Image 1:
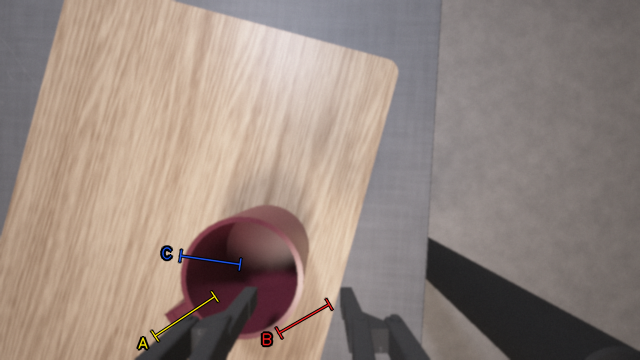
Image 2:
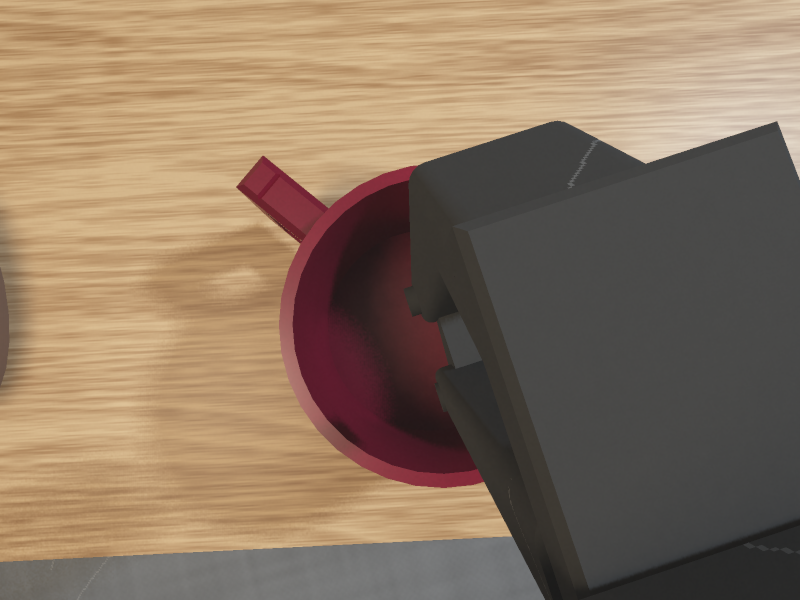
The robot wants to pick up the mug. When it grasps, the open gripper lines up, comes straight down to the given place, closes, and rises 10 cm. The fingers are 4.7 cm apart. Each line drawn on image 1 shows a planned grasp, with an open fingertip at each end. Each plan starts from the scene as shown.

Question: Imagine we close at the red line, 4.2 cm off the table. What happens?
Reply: The fingers miss it, and close on air.

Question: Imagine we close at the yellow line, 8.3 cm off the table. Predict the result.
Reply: The fingers miss it, and close on air.

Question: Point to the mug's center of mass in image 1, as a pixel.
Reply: (253, 260)
